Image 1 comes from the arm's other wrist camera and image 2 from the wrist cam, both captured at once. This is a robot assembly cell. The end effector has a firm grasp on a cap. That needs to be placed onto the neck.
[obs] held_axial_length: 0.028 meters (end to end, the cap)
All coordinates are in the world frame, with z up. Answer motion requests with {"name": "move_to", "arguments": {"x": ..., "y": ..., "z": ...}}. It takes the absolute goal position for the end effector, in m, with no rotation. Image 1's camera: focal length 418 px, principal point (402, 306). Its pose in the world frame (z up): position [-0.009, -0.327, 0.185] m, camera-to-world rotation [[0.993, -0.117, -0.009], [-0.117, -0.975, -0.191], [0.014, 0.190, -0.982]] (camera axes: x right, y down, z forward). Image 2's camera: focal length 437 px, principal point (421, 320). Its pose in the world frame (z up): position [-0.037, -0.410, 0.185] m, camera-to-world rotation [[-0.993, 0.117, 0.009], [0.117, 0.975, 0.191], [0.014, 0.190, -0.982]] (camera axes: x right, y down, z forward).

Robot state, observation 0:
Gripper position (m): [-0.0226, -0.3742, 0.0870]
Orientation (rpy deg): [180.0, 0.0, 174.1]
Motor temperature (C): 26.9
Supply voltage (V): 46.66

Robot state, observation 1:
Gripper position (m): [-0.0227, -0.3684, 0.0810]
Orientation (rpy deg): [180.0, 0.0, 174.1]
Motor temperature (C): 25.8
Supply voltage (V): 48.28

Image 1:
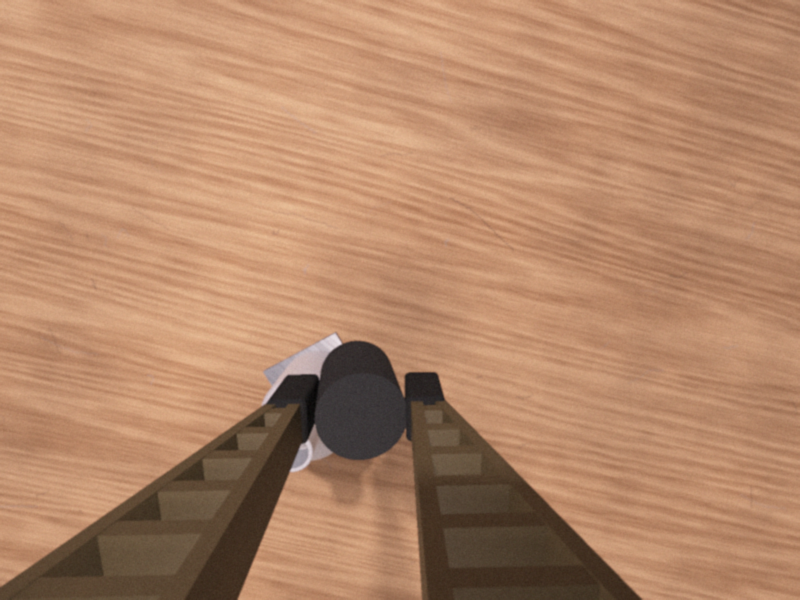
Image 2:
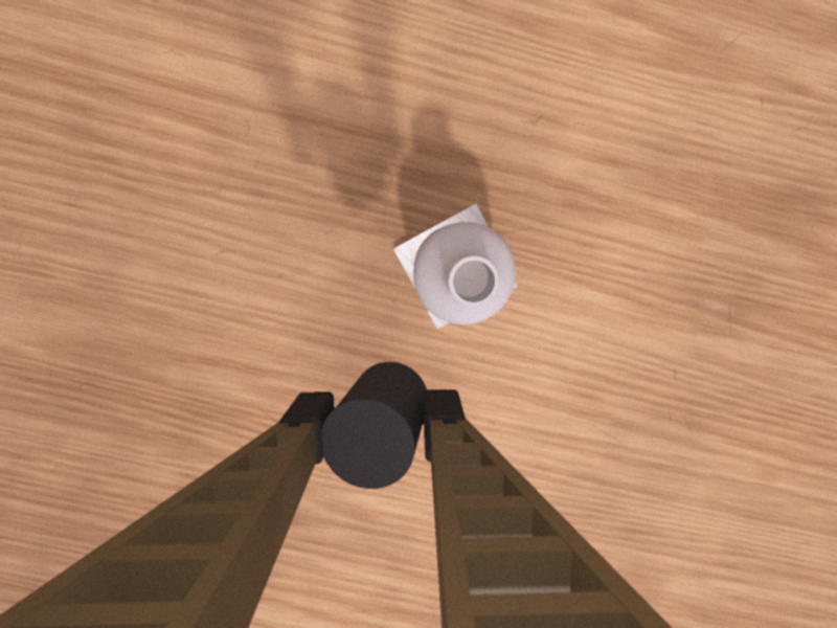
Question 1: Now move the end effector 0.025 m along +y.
{"name": "move_to", "arguments": {"x": -0.0227, "y": -0.3434, "z": 0.0810}}
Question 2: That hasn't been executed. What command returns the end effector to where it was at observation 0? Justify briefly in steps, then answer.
Now at [-0.0227, -0.3684, 0.0810]
Move by [0.0001, -0.0058, 0.0060]
x: -0.0227 + 0.0001 = -0.0226
y: -0.3684 - 0.0058 = -0.3742
z: 0.0810 + 0.0060 = 0.0870
Final answer: {"name": "move_to", "arguments": {"x": -0.0226, "y": -0.3742, "z": 0.0870}}
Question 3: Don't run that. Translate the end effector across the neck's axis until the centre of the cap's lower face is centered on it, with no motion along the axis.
{"name": "move_to", "arguments": {"x": -0.0498, "y": -0.3962, "z": 0.0810}}
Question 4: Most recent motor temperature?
25.8 C
